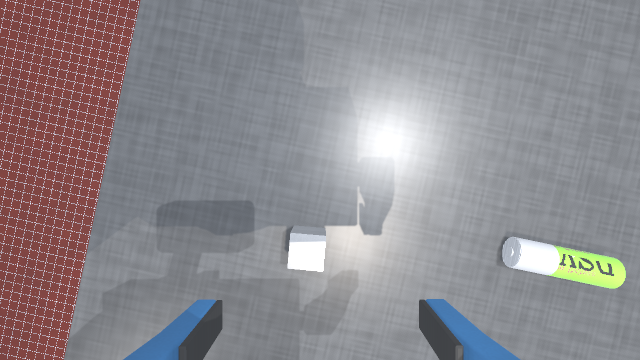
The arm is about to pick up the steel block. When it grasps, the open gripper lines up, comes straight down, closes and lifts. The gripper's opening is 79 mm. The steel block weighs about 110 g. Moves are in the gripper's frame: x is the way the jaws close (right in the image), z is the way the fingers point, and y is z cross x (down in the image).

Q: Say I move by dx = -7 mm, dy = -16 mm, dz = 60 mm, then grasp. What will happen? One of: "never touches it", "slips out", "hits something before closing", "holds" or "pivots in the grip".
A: never touches it

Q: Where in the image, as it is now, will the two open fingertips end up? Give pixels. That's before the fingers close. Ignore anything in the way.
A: [242, 242] and [375, 242]
